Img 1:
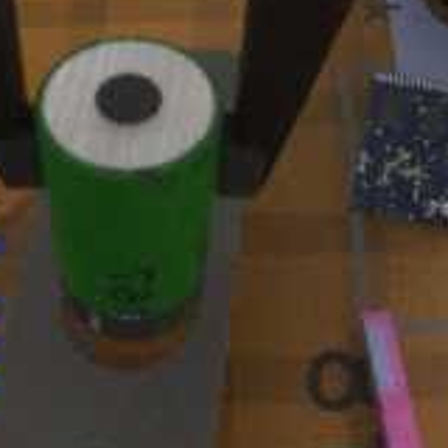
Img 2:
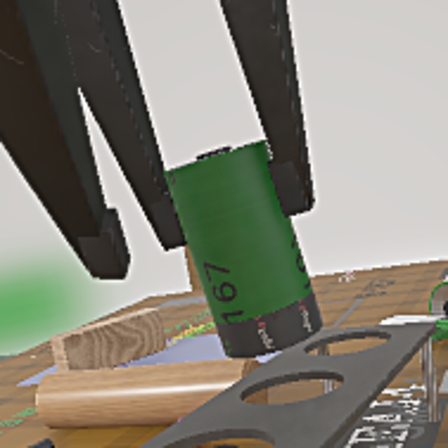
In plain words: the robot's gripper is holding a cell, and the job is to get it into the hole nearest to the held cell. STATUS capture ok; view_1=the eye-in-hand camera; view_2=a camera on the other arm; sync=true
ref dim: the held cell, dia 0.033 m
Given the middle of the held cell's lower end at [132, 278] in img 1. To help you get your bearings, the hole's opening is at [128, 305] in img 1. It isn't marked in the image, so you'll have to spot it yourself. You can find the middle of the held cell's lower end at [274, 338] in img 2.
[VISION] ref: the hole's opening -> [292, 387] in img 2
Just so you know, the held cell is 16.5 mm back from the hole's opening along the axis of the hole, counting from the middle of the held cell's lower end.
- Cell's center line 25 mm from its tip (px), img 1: [131, 217]
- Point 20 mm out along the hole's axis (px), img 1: [117, 271]
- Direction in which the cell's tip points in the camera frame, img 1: [0.00, 0.58, 0.81]
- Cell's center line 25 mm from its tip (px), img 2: [250, 264]
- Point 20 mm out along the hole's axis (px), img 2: [281, 326]
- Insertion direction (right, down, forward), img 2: [0.17, 0.98, 0.15]
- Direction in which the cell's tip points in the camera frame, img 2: [0.29, 0.93, 0.21]
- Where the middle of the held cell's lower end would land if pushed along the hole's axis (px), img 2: [283, 387]
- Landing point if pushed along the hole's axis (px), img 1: [140, 305]

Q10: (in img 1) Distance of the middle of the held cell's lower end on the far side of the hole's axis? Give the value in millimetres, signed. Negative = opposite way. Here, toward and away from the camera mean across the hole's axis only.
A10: -1.1

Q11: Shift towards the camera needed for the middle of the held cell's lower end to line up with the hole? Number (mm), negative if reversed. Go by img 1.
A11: -1.1

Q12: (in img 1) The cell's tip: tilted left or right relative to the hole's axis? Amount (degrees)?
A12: 8° left

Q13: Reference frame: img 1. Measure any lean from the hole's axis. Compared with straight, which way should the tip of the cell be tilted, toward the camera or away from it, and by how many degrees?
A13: Away from the camera, 3°

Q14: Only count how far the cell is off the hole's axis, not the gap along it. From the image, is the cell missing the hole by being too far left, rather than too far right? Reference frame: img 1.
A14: No

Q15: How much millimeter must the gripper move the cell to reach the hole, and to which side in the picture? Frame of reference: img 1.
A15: 2.9 mm to the left
